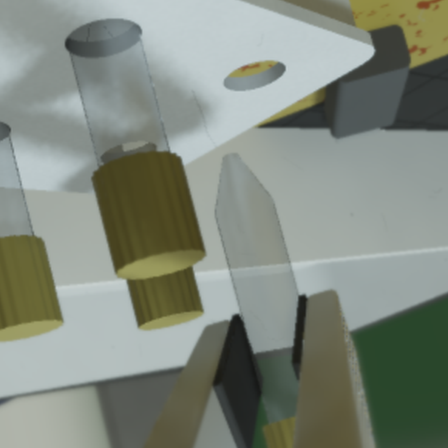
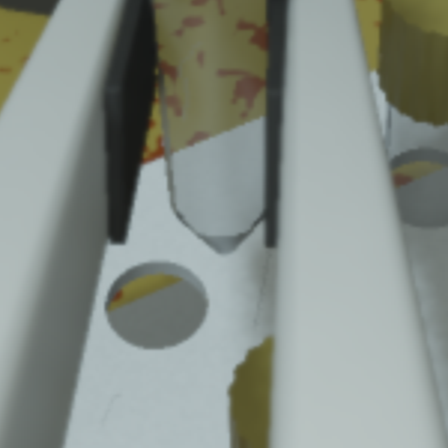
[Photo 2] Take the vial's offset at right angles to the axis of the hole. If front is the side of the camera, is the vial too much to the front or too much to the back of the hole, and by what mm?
Too much to the front, 0.9 mm.
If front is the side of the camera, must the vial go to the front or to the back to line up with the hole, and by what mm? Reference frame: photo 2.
To the back, 0.9 mm.
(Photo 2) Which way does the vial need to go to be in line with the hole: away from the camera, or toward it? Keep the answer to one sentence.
It needs to go away from the camera.
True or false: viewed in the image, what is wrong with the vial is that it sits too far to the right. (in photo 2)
True
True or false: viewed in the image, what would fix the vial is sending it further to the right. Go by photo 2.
False
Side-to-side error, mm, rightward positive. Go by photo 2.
6.8 mm
